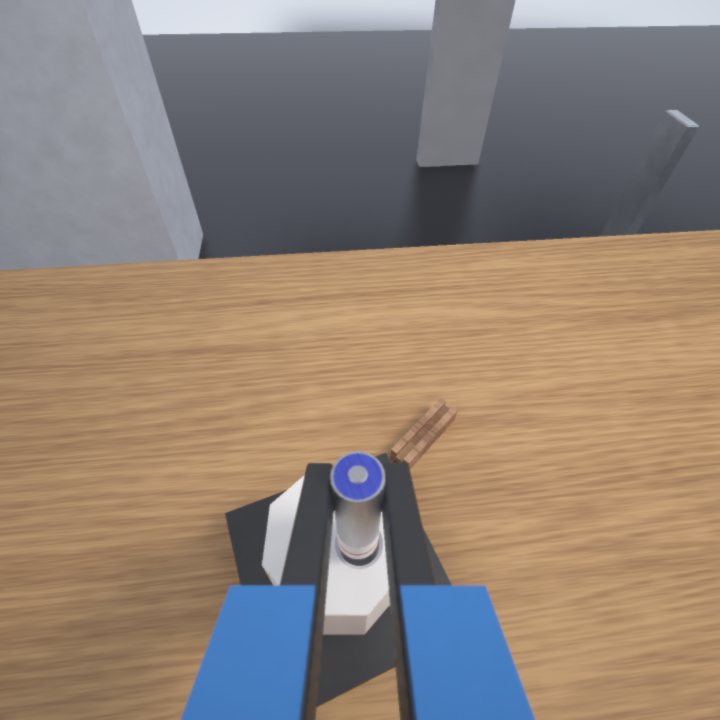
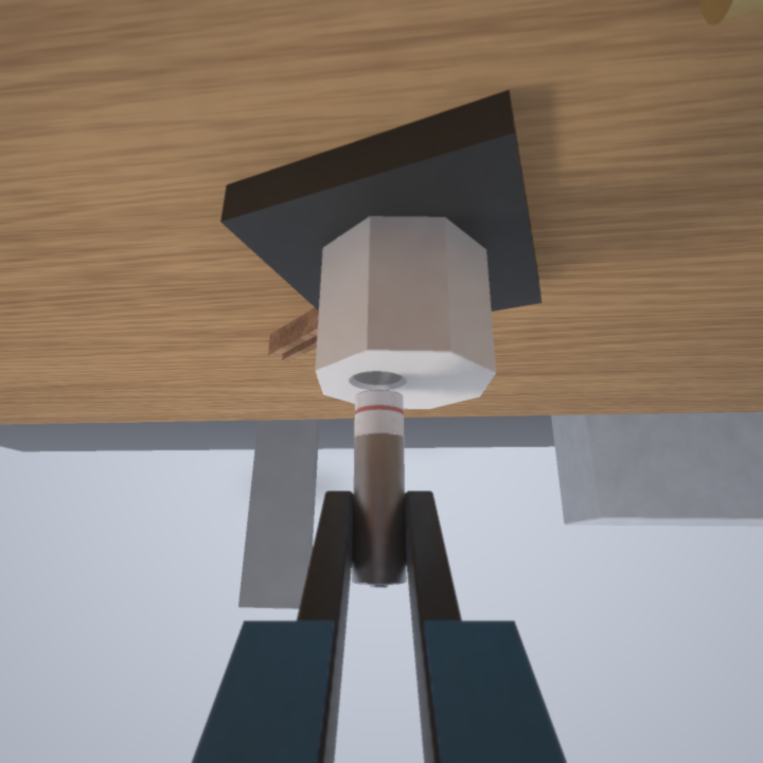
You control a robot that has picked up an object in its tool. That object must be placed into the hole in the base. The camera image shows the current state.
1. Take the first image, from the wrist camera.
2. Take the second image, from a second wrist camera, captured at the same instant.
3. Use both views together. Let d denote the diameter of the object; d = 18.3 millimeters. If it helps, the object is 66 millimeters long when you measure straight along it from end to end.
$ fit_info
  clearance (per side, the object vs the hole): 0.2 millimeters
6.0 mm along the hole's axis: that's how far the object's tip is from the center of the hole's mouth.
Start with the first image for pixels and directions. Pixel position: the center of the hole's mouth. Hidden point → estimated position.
(359, 543)

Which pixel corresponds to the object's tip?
(357, 537)

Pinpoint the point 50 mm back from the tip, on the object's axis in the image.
(357, 493)

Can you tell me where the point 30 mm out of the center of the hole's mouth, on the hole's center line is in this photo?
(360, 520)

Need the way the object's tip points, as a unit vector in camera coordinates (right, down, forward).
[0.00, 0.64, 0.77]

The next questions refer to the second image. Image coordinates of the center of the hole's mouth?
(377, 381)

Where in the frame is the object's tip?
(379, 396)

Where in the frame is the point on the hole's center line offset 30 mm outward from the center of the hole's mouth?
(376, 459)

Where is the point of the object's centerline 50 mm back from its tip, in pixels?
(379, 535)

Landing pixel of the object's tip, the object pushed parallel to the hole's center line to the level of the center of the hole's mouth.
(379, 381)

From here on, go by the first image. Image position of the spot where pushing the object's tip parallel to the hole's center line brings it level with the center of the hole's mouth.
(357, 541)

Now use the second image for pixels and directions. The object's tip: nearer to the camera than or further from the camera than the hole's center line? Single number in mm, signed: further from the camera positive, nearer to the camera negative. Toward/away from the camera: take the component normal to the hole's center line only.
0.6

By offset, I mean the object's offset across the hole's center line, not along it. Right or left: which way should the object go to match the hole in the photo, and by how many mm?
Left, 0.7 mm

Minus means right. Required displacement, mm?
0.7 mm

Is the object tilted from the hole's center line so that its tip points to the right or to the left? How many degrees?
Left, 1 degree

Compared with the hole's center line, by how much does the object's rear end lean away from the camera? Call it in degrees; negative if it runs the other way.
0

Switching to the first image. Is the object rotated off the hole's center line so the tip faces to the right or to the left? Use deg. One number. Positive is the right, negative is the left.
1
